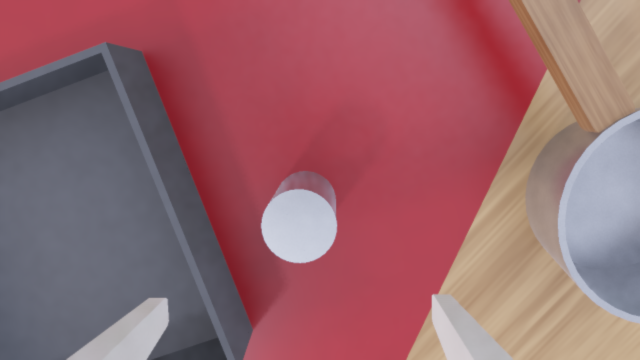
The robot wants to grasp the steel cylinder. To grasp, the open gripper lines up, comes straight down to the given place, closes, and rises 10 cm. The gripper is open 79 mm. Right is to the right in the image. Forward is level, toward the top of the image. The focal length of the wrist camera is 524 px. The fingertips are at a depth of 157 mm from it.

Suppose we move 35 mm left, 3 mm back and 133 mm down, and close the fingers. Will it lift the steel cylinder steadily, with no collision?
No

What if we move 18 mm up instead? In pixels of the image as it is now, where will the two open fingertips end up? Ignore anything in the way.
(147, 336) and (444, 333)

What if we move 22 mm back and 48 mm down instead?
(207, 315) and (407, 312)
